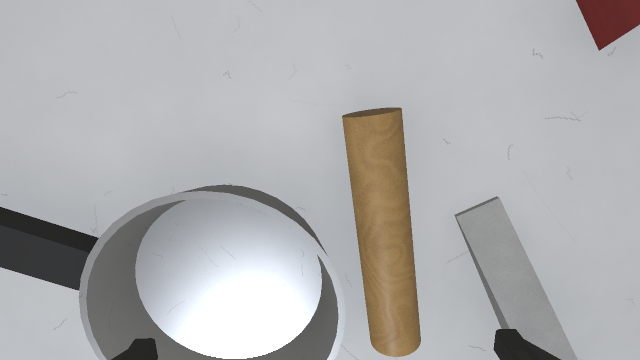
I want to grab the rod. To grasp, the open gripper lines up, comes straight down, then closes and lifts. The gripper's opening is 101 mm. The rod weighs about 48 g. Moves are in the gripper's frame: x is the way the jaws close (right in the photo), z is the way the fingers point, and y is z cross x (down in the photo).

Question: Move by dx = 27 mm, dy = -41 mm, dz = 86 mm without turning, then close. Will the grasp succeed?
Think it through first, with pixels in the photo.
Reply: Open fingertips: (273, 155) and (476, 149)
Their height above the table: 11 mm
Way in: clear.
The fingers overlap it by 17 mm from their tips.
Width at the pads: 28 mm
Once gripped, the pads press on it about 5° from head-on.
Weight: about 48 g
Center of mass: (384, 235), 44 mm horizontally from the middle of where it's gripped
The pads can hold that.
Answer: Yes.

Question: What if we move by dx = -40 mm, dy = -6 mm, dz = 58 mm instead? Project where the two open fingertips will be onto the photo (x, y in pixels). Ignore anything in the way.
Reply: (121, 247) and (346, 241)

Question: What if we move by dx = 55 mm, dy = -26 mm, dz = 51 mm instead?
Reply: (333, 205) and (576, 198)

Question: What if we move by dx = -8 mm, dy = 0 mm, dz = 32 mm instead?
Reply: (172, 290) and (434, 283)

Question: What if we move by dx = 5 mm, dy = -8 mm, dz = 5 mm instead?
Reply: (175, 313) and (505, 304)

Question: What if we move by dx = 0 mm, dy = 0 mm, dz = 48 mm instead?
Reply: (204, 268) and (441, 262)
